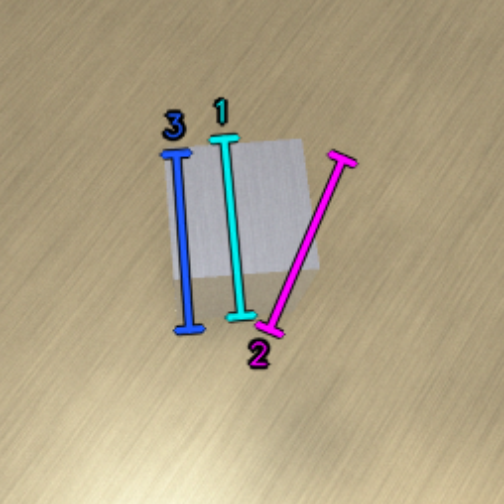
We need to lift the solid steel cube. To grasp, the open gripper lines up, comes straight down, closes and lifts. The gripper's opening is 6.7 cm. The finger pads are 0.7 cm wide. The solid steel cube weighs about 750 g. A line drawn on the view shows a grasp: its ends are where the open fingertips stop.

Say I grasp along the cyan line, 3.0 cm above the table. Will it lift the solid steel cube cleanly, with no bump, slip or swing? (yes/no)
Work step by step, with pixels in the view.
Open fingertips: (224, 138) and (241, 316)
Way in: clear.
The fingers overlap it by 1.6 cm from their tips.
Width at the pads: 4.5 cm
Once gripped, the pads press on it head-on.
Weight: about 750 g
Center of mass: (234, 237), 0.1 cm horizontally from the middle of where it's gripped
The pads can hold that.
Answer: yes
